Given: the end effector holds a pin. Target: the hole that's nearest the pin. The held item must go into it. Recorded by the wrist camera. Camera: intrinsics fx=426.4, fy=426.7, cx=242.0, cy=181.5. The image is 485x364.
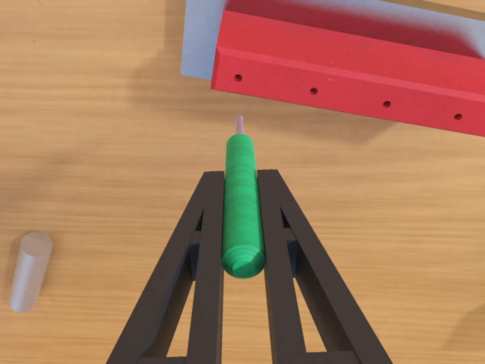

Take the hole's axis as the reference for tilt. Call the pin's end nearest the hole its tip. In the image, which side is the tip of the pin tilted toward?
Left
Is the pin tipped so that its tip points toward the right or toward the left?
Its tip points toward the left.
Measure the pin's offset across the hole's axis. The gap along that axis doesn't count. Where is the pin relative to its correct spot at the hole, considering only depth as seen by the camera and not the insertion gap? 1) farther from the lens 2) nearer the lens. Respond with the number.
1
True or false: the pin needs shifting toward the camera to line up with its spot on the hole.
True
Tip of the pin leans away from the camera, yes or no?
Yes
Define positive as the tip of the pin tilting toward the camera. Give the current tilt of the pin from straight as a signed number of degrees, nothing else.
-14
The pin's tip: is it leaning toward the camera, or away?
away
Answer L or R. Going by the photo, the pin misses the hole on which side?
R
